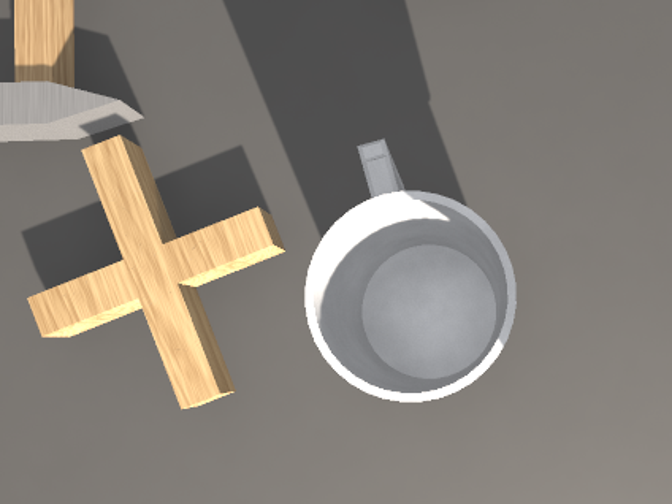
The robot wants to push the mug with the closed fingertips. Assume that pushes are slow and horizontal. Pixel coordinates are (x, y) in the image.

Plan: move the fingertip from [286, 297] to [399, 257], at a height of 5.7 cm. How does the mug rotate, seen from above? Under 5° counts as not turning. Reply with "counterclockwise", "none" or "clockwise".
clockwise
